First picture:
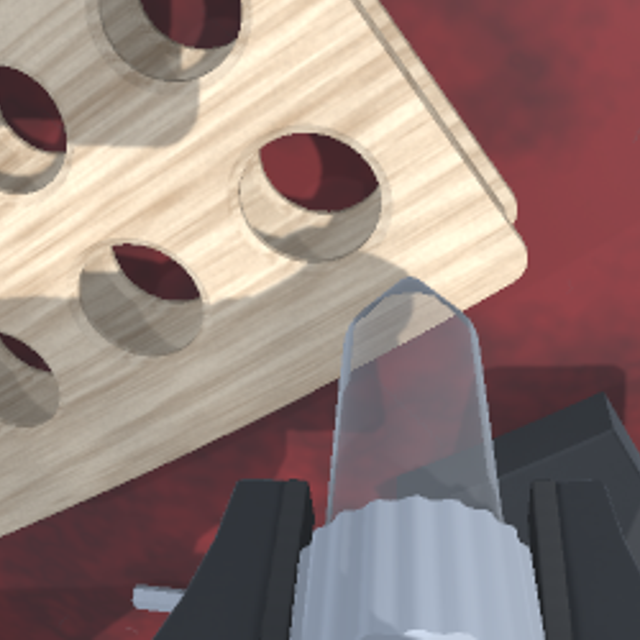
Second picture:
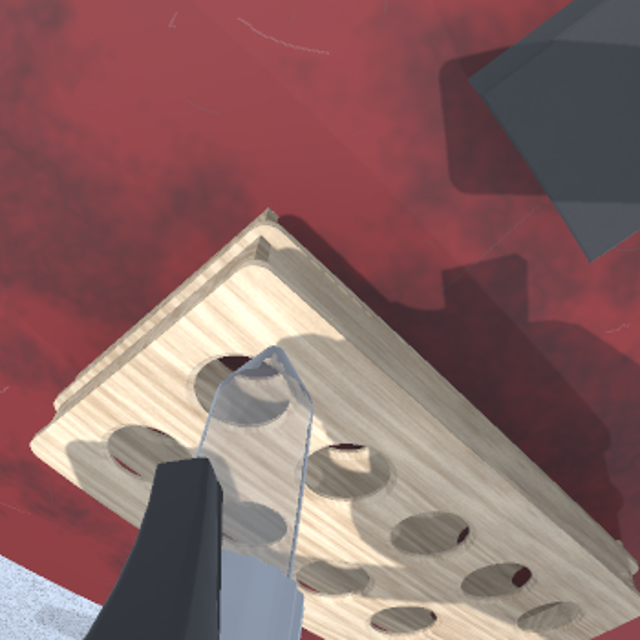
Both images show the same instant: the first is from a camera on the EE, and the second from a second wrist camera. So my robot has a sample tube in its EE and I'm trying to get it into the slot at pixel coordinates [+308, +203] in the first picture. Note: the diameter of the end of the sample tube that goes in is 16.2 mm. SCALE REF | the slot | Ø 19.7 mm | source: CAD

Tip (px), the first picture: (410, 289)
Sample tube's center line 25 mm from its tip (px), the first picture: (412, 402)
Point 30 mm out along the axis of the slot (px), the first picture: (274, 321)
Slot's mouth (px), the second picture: (240, 396)
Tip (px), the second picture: (274, 354)
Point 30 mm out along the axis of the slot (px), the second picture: (212, 511)
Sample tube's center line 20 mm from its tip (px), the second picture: (258, 429)
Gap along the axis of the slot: 5.1 mm
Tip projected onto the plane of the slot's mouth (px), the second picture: (277, 338)
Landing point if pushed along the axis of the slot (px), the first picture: (411, 271)

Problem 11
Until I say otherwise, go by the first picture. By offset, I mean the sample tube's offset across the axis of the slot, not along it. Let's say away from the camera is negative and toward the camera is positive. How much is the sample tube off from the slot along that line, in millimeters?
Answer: -7.9 mm

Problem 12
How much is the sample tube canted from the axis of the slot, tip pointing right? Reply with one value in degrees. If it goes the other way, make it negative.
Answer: -1

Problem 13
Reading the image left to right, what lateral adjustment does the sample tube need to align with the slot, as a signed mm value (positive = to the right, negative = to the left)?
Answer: -15.2 mm

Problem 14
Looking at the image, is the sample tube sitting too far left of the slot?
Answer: No

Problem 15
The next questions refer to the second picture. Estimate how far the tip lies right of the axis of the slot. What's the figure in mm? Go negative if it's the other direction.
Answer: 4.5

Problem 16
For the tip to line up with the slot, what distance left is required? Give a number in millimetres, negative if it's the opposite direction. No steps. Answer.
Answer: 4.5
